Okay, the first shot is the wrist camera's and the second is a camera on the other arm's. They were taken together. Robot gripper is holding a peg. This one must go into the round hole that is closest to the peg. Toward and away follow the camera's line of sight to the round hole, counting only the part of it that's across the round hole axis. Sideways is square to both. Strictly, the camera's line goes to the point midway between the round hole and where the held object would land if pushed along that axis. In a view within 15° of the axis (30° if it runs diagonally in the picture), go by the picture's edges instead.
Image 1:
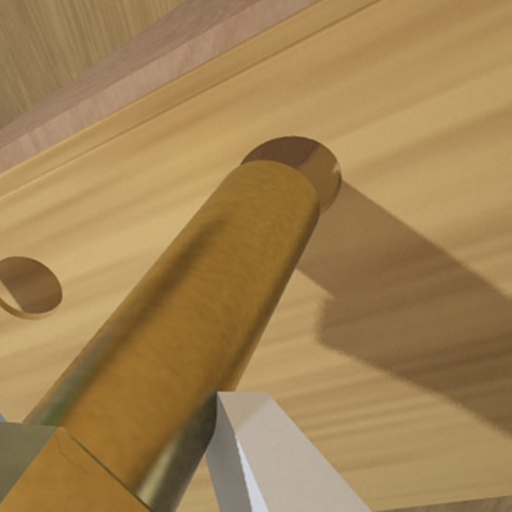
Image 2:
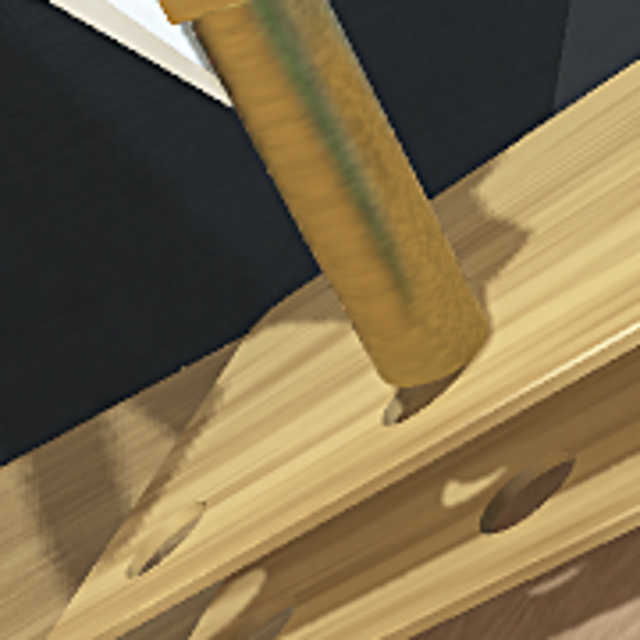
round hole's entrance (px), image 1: (286, 183)
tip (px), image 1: (266, 205)
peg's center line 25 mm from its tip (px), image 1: (204, 301)
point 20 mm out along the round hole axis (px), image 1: (305, 251)
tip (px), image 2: (432, 347)
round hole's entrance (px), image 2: (429, 382)
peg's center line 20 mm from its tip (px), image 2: (365, 217)
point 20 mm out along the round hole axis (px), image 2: (322, 264)
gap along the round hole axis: 3.5 mm
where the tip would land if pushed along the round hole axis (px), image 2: (450, 367)
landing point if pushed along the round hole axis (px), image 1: (264, 195)
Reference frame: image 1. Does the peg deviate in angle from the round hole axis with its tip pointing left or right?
right
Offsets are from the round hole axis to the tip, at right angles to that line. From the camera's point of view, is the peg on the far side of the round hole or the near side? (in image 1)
The far side
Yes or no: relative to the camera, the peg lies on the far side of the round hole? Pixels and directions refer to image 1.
Yes
